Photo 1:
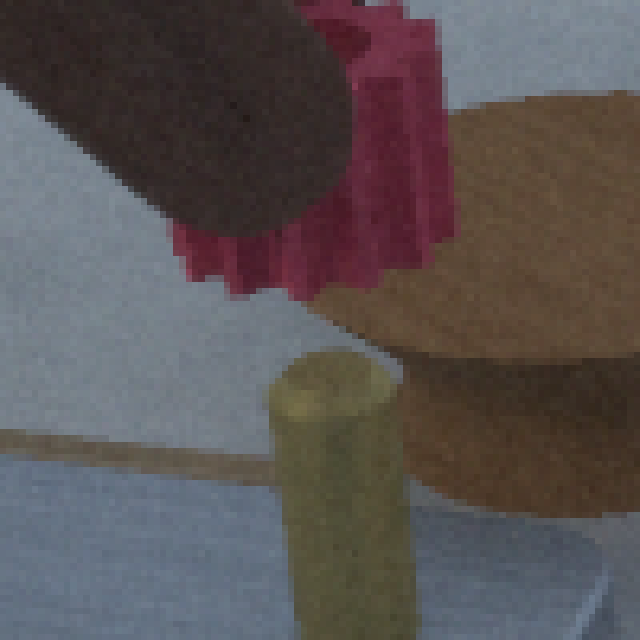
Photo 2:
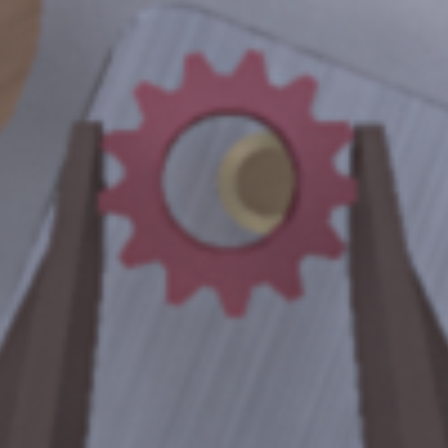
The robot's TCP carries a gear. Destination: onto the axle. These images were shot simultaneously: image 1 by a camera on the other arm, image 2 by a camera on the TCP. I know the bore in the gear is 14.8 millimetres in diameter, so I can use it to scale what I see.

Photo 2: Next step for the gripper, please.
Move the gear 5.1 mm to the right. Then guide it straight on.
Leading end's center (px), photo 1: [317, 235]
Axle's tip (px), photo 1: [328, 370]
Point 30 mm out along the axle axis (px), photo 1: [292, 80]
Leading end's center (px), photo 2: [228, 180]
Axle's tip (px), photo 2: [269, 182]
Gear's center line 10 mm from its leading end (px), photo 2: [229, 181]
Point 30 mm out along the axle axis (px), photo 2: [281, 180]
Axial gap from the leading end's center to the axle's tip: 11.8 mm
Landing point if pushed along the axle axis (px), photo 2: [227, 181]
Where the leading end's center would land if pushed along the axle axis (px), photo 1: [330, 344]

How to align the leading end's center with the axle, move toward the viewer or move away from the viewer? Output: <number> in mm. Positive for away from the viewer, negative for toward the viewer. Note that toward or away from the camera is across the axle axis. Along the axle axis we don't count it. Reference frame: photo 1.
-5.1

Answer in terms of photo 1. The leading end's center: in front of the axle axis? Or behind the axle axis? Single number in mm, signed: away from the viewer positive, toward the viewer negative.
5.1

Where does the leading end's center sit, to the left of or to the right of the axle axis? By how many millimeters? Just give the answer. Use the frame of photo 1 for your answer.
Right, 0.5 mm

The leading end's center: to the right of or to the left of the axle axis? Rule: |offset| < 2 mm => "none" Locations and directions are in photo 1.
none
